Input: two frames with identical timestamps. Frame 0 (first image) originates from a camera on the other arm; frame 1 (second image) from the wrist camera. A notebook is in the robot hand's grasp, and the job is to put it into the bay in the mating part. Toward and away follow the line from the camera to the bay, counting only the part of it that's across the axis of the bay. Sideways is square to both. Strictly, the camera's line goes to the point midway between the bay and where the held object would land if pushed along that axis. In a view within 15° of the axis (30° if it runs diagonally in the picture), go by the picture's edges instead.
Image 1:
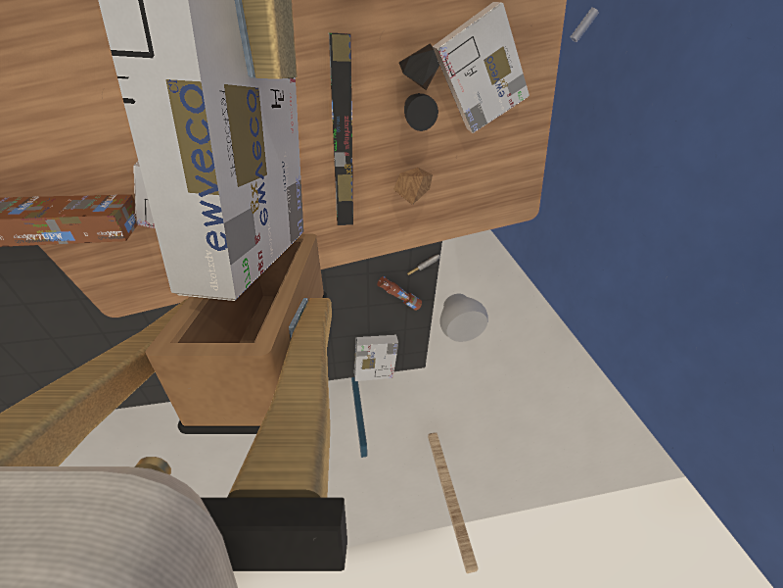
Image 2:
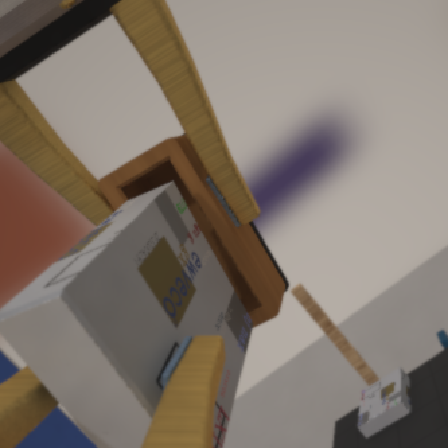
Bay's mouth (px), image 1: [251, 279]
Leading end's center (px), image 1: [251, 258]
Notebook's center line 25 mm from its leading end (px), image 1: [243, 191]
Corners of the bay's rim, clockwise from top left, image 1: [249, 239], [300, 239], [252, 340], [175, 340]
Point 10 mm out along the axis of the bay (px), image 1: [245, 256]
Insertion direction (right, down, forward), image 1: [0.00, 0.83, 0.56]
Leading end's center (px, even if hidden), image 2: [194, 265]
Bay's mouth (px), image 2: [193, 250]
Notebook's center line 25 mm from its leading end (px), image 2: [178, 294]
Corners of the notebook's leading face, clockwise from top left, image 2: [130, 200], [172, 182], [251, 322], [214, 335]
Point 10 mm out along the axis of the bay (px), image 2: [186, 257]
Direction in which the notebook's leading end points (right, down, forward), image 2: [0.01, -0.48, 0.88]
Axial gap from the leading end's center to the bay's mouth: 6.4 mm
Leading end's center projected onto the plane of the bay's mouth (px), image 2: [198, 260]
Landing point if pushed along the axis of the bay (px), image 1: [255, 273]

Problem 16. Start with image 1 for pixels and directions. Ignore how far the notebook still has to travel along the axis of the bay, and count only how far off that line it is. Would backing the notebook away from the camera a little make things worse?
Yes

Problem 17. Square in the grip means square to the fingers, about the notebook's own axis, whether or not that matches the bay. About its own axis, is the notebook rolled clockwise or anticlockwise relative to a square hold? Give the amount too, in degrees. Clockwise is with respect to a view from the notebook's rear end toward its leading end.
22 degrees anticlockwise

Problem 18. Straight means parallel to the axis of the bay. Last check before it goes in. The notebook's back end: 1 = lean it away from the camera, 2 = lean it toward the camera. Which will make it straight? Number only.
2

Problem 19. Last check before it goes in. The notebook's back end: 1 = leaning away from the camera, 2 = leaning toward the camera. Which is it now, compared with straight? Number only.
1

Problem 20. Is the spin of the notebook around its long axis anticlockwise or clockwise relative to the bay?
Clockwise

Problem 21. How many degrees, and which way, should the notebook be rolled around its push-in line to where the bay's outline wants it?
6° counterclockwise.

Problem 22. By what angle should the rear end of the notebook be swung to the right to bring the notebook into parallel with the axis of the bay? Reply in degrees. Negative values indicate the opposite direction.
-6

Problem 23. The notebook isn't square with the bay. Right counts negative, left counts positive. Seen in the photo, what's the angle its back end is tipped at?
-6°

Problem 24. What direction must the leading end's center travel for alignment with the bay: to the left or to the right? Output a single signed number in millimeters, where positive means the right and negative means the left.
-2.0

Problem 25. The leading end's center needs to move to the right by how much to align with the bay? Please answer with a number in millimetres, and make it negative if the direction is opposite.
-2.0

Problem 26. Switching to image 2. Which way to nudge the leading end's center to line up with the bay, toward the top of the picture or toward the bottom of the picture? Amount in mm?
4.1 mm up

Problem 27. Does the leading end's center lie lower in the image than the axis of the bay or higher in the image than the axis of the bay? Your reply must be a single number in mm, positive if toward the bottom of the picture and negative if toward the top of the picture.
4.1
